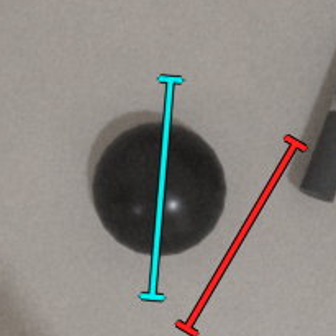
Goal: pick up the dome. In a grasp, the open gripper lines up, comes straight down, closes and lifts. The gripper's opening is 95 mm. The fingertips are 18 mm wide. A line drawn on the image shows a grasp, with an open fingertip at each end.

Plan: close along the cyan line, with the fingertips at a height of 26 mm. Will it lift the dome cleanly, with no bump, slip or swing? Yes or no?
No
